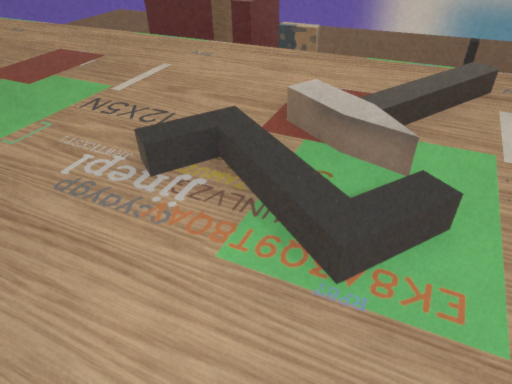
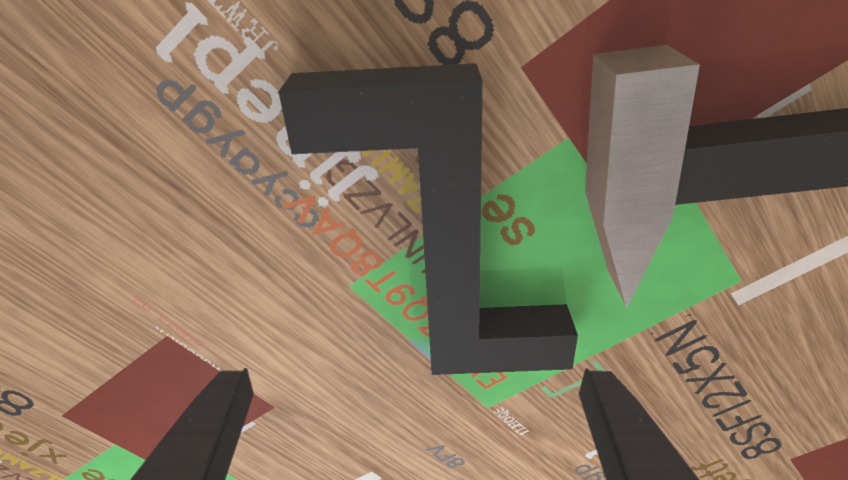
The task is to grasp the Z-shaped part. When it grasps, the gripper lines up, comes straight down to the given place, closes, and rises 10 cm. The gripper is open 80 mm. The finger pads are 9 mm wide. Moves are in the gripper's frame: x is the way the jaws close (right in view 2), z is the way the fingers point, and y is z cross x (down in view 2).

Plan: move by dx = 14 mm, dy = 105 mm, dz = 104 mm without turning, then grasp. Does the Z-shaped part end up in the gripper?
No
